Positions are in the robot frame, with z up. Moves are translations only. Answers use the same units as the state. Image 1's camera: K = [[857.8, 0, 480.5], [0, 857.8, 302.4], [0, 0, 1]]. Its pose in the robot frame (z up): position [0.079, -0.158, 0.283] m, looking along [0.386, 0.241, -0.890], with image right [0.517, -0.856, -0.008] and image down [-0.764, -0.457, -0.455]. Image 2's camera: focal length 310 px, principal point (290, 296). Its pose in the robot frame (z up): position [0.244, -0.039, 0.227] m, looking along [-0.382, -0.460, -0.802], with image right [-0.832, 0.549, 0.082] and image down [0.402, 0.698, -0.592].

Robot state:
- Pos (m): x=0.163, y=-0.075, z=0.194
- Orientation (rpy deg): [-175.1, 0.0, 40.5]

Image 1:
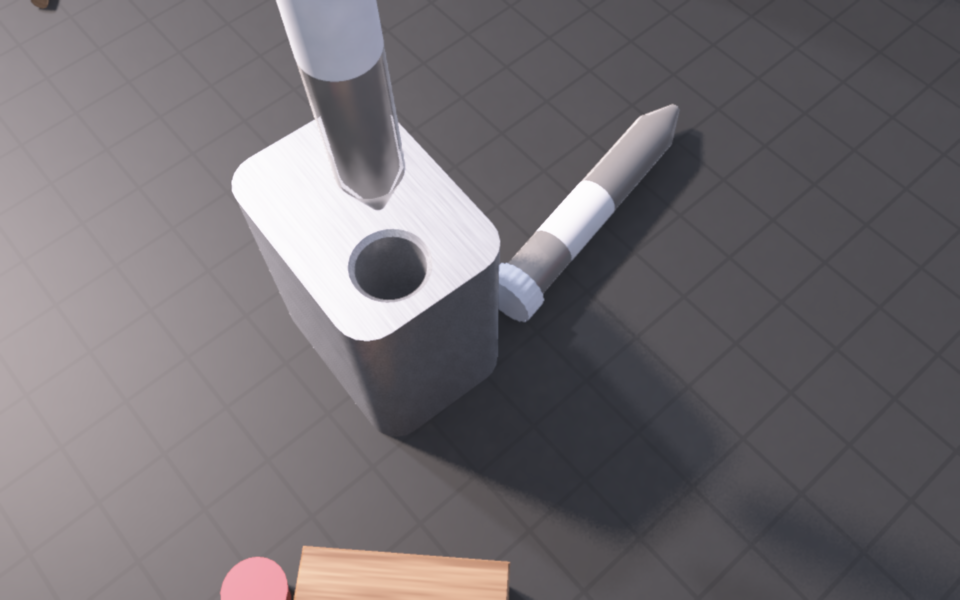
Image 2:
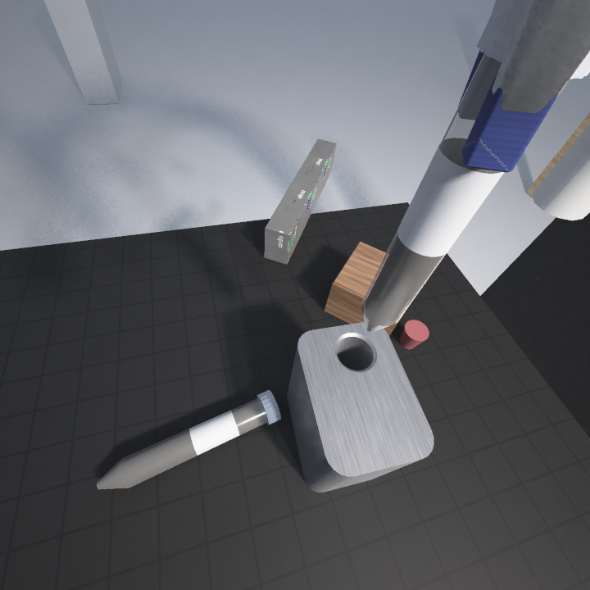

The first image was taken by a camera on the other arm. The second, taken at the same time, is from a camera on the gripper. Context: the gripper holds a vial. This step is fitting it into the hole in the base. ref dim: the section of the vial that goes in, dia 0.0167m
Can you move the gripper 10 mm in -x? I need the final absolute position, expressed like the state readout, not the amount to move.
x=0.153, y=-0.075, z=0.194

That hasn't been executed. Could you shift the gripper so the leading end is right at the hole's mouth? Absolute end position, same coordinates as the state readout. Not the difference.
x=0.162, y=-0.076, z=0.166
